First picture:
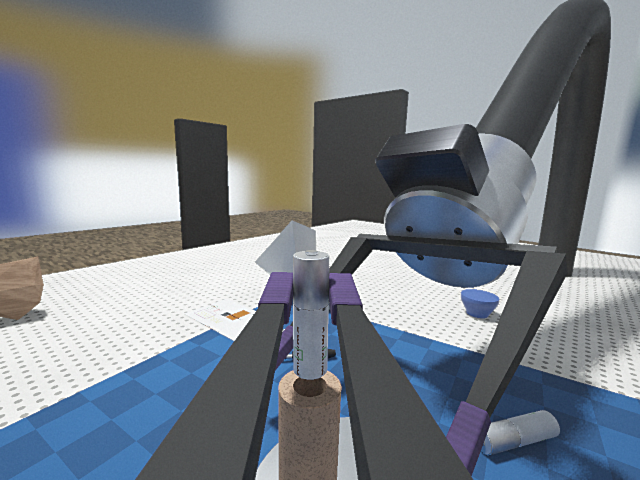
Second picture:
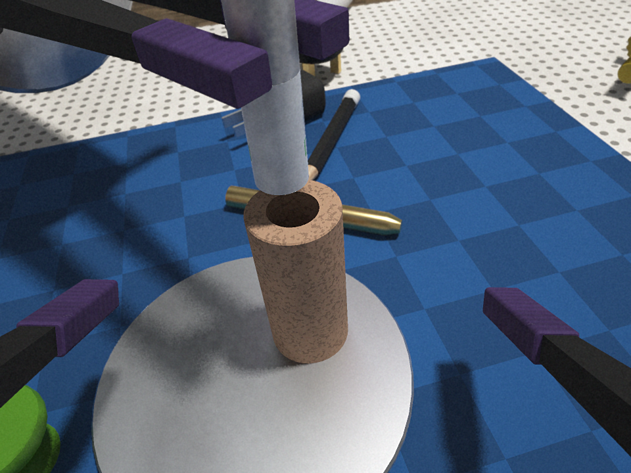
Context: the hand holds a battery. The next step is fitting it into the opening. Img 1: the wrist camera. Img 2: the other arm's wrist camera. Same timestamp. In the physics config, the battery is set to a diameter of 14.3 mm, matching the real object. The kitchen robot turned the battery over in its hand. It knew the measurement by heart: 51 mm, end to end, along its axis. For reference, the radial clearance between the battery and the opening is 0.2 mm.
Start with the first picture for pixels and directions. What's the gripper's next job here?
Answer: Shift the battery 2.5 mm further from the camera. Then slide it straight in.
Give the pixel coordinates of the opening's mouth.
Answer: [310, 385]
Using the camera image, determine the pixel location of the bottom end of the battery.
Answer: [310, 369]
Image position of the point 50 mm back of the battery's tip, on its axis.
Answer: [311, 254]
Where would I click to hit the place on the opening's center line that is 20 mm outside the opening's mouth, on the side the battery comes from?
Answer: [311, 343]
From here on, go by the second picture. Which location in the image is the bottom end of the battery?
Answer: [281, 178]
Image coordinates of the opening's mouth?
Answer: [292, 208]
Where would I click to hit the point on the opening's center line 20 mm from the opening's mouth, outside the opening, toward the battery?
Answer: [283, 147]
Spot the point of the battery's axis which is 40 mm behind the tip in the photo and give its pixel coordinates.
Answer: [261, 23]
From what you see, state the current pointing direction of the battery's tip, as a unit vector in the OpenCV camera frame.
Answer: [0.06, 0.71, 0.70]
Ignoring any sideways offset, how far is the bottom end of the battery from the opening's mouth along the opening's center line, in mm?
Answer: 9.2 mm
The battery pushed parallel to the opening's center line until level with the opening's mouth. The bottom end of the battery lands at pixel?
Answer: [286, 205]
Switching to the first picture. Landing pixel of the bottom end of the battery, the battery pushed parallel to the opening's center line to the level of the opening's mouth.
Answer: [309, 389]
